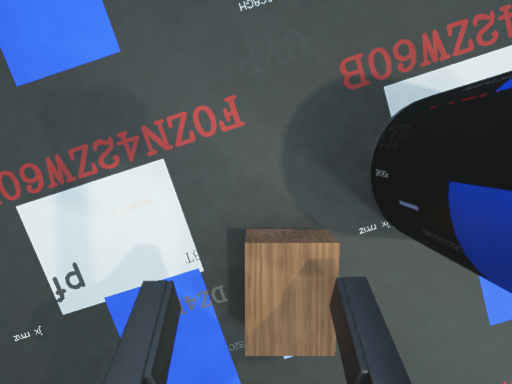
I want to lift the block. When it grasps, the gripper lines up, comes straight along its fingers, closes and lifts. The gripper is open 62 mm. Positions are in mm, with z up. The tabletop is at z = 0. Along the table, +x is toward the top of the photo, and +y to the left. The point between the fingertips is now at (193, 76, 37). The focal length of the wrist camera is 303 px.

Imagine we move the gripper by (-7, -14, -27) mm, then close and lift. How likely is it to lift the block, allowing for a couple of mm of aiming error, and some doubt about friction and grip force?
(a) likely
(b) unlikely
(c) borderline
a
